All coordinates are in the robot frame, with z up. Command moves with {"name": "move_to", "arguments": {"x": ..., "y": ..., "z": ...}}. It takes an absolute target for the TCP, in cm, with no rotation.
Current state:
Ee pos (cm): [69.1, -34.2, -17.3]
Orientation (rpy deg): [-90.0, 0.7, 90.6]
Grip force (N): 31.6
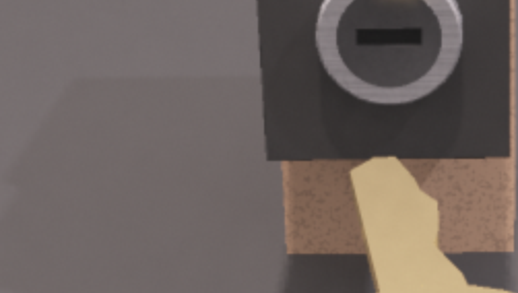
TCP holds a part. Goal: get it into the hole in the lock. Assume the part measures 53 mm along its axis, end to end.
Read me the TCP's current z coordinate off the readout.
-17.3
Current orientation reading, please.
[-90.0, 0.7, 90.6]
